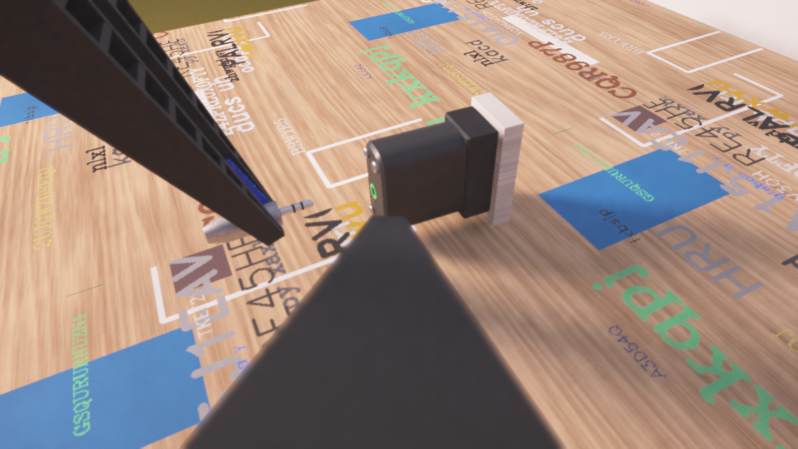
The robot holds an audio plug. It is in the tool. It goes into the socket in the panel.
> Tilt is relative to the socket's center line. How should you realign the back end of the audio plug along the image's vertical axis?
Tilt it up
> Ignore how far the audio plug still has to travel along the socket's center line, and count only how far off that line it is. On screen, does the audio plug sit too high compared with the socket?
Yes
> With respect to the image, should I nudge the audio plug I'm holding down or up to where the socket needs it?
down
